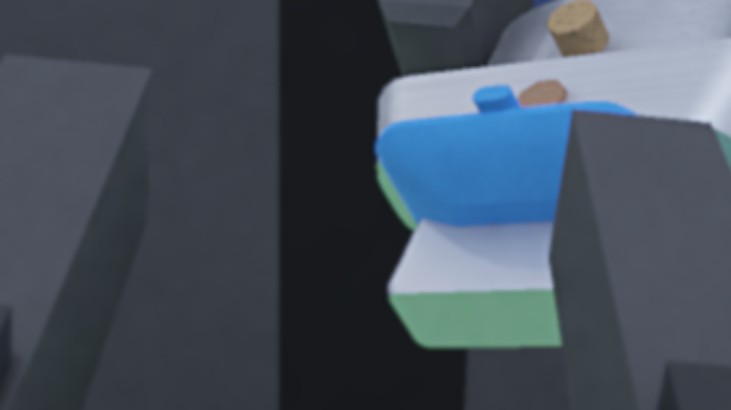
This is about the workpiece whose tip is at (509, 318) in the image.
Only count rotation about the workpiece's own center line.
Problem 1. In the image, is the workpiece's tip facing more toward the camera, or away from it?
Toward

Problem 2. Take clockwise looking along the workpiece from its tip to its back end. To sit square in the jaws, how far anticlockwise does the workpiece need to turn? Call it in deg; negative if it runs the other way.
-14

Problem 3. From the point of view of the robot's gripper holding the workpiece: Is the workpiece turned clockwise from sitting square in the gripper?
Yes
